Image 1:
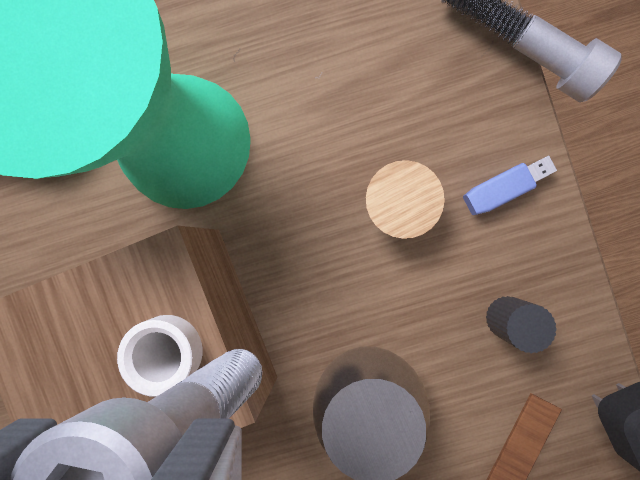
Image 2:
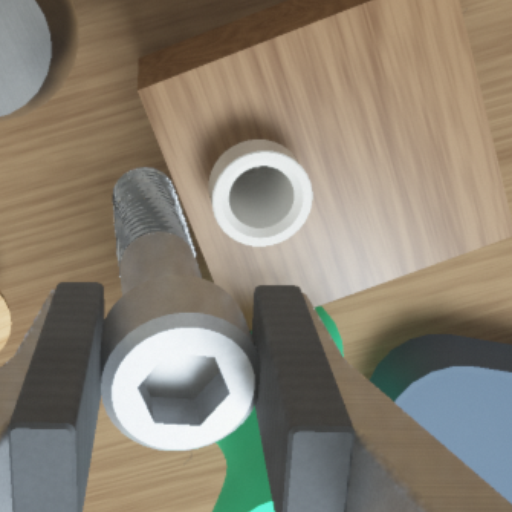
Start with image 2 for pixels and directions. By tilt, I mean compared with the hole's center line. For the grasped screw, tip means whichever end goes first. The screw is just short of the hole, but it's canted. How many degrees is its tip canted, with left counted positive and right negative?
+4°
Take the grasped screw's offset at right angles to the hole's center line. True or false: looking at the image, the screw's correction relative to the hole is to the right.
True
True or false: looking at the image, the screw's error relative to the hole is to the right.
False
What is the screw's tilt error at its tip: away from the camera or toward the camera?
The tip is off by 3° toward the camera.
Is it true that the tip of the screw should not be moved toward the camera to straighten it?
Yes
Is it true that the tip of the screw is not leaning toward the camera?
No
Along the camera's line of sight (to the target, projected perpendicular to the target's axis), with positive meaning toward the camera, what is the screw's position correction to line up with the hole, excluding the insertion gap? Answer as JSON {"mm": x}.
{"mm": -10.5}
